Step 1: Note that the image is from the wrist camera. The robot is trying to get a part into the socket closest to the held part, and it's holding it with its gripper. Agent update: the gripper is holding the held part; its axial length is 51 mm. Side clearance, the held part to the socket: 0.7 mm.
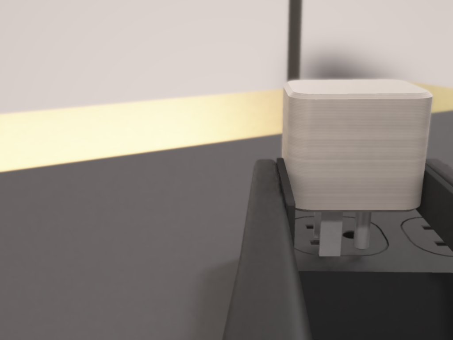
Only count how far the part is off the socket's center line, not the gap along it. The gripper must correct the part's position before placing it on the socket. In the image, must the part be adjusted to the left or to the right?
To the left
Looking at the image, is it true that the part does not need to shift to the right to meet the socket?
Yes
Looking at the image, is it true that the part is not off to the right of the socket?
No
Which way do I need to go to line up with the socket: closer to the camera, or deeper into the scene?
Deeper into the scene.
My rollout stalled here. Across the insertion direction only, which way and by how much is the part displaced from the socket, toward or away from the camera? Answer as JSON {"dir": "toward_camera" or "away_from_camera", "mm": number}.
{"dir": "toward_camera", "mm": 13.9}
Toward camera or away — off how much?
13.9 mm toward the camera.
